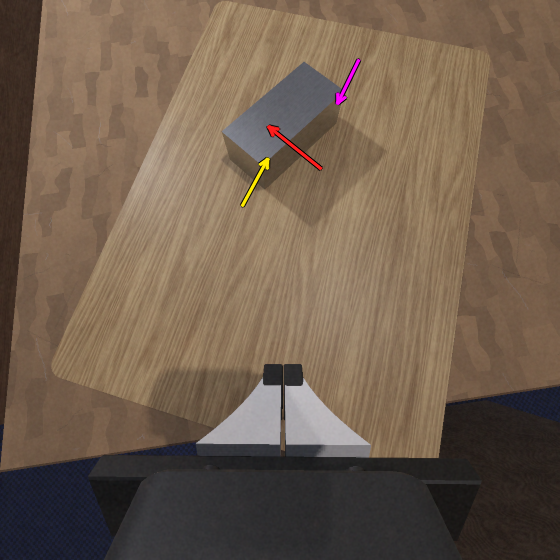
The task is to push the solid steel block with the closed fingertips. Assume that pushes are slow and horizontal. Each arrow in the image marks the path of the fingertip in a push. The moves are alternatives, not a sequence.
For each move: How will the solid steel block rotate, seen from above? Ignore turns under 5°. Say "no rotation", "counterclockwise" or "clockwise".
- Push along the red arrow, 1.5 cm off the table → clockwise
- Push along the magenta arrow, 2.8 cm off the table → clockwise
